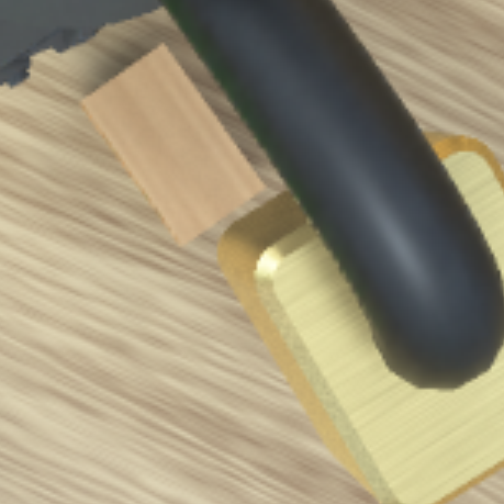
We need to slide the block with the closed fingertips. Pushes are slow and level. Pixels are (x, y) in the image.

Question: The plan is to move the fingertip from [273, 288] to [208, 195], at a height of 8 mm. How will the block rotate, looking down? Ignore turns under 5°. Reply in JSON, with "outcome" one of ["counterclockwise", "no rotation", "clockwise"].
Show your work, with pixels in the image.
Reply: In the image, it goes mostly up.
The center of mass is at [171, 145].
The push's line passes through the center of mass.
Pushing up, through the center of mass, slides it with almost no turn.
Answer: {"outcome": "no rotation"}
